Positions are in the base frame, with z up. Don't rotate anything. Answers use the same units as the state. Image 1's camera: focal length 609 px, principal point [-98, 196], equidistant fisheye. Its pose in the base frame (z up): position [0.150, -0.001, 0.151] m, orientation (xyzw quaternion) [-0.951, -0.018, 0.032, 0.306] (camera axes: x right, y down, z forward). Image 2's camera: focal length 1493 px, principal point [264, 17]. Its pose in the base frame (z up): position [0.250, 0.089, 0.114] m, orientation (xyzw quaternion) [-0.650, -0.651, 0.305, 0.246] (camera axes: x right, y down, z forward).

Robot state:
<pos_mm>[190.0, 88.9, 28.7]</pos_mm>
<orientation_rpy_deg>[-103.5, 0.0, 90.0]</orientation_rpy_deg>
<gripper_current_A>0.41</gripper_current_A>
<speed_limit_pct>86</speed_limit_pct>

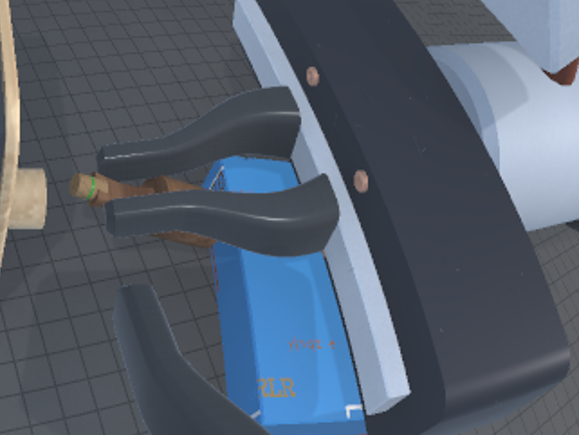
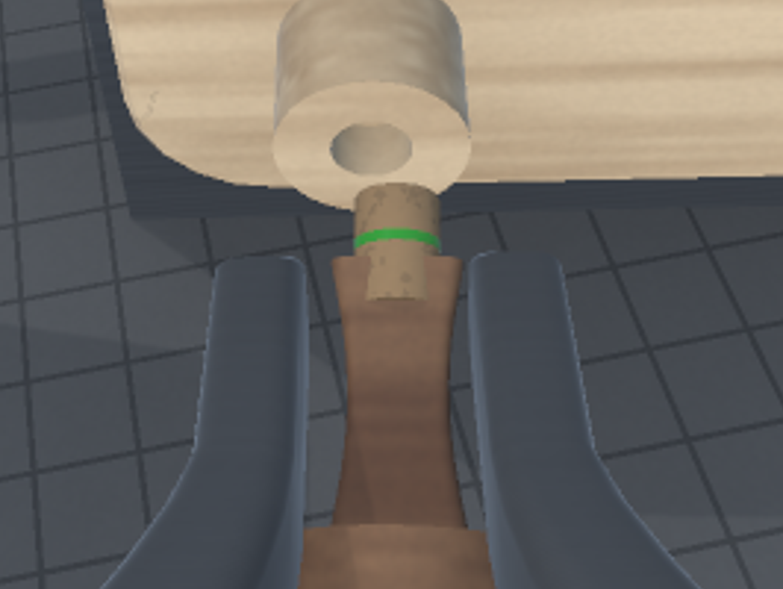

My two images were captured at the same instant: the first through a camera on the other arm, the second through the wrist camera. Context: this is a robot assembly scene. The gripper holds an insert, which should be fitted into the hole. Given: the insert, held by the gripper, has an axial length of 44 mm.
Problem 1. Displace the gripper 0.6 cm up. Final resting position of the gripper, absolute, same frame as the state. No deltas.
[190.0, 88.9, 34.7]
